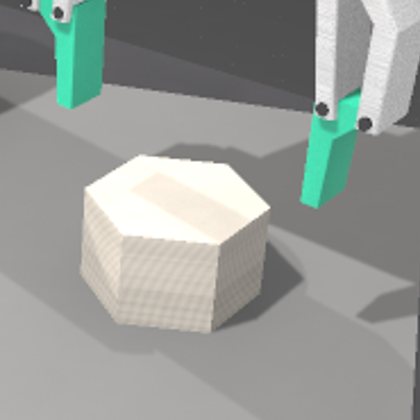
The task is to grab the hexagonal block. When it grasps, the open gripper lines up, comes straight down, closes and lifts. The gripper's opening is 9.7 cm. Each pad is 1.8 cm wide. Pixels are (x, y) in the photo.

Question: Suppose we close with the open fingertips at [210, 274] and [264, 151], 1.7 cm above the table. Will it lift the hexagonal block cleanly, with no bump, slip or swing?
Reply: No
